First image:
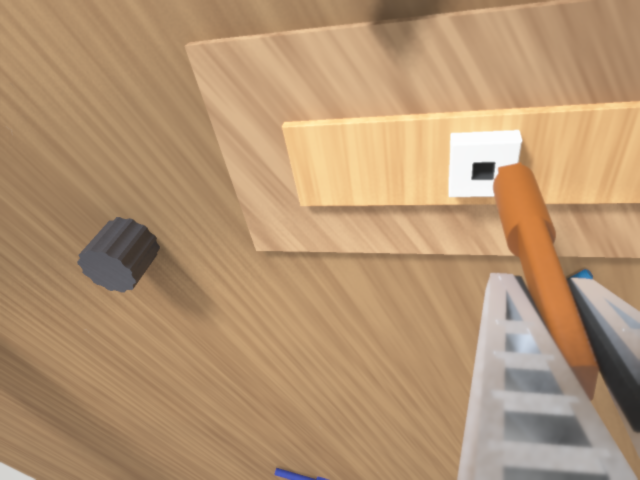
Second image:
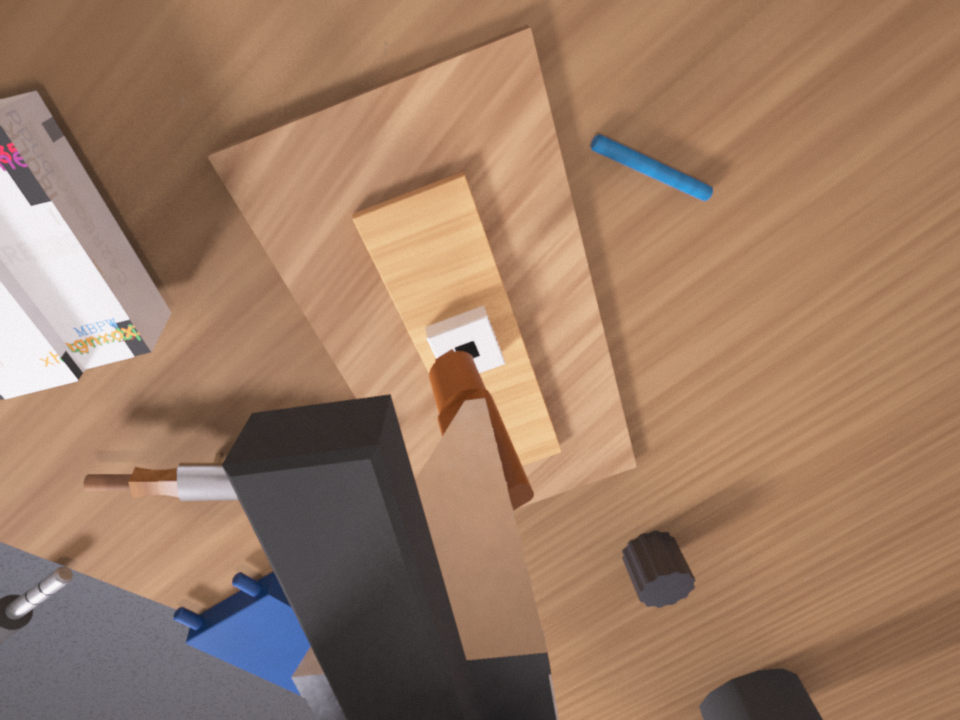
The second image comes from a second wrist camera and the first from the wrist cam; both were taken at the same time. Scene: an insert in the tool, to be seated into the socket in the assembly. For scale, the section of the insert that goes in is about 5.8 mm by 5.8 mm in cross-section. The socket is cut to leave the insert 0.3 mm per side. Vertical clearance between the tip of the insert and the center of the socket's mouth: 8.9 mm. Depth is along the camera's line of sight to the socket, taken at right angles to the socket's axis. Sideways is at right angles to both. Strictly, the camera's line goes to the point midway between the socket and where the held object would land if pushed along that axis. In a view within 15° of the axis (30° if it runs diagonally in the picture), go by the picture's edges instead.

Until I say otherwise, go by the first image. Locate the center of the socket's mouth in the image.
(483,171)
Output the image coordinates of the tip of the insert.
(509,172)
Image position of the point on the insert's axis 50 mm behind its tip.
(563,339)
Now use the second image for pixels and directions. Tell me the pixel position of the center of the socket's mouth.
(467,351)
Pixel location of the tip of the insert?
(448,360)
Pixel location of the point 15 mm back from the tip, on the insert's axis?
(458,388)
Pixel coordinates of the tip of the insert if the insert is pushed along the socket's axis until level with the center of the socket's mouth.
(445,343)
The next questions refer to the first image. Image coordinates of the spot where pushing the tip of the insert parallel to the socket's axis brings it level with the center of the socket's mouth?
(505,155)
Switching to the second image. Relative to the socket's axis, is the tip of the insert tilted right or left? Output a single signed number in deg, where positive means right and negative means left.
-4
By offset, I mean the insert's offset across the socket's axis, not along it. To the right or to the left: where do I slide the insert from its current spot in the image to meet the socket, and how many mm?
To the right, 5.8 mm
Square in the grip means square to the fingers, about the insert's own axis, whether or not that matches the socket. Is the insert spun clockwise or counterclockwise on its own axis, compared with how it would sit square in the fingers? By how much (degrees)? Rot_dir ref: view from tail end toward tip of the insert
counterclockwise, 20°
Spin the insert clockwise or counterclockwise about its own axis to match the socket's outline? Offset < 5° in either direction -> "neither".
clockwise
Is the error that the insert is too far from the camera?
No
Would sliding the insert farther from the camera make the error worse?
No
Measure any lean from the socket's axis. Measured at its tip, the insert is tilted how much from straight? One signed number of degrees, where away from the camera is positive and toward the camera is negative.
+6°
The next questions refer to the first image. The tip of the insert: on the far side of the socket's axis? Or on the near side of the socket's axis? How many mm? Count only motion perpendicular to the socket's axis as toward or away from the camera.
near side, 3.5 mm
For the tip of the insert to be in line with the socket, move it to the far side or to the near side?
far side
